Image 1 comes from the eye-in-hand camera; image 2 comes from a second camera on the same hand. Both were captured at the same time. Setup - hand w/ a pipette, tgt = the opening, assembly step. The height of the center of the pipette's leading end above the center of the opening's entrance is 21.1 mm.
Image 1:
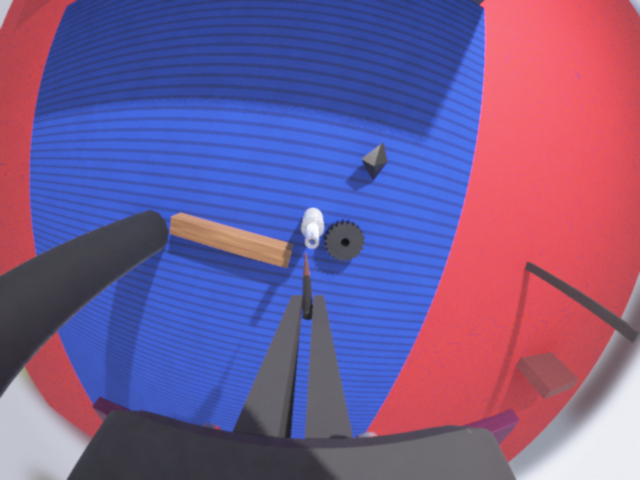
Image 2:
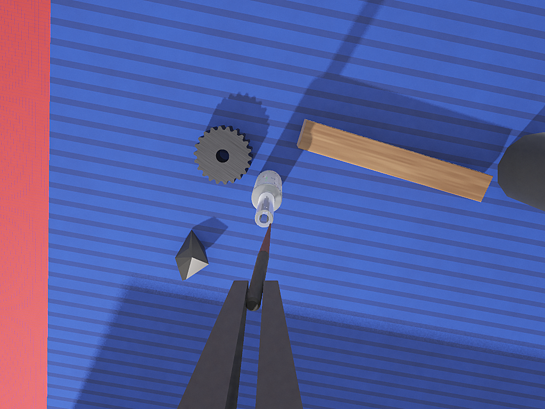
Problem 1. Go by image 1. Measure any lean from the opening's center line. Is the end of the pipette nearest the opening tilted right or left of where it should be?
left

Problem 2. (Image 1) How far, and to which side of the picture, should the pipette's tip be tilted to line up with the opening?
2.6° to the right

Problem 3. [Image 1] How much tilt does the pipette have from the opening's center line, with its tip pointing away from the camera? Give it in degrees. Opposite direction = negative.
-0.7

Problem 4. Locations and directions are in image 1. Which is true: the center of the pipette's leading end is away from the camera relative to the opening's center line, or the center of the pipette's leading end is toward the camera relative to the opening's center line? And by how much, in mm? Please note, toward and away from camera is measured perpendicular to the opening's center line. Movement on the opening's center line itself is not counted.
Away, 3.7 mm
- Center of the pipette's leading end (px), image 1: [305, 252]
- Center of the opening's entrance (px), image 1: [311, 242]
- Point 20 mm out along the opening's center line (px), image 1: [311, 248]
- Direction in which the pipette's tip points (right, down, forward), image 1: [-0.06, -0.30, 0.95]
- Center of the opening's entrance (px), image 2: [264, 218]
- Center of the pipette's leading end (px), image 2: [270, 223]
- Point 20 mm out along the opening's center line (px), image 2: [262, 228]
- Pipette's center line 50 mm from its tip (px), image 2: [263, 253]
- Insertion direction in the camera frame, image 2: [0.02, -0.27, 0.96]
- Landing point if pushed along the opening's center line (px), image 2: [271, 214]
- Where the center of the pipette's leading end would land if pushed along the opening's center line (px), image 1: [306, 245]

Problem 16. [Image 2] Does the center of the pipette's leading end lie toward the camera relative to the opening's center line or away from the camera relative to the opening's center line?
Toward

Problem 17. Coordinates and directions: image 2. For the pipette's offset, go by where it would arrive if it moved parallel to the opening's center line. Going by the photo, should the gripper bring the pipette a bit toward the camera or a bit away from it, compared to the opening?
A bit away from the camera, 3.8 mm.

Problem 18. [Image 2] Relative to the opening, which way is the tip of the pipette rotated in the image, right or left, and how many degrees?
Right, 2.6 degrees
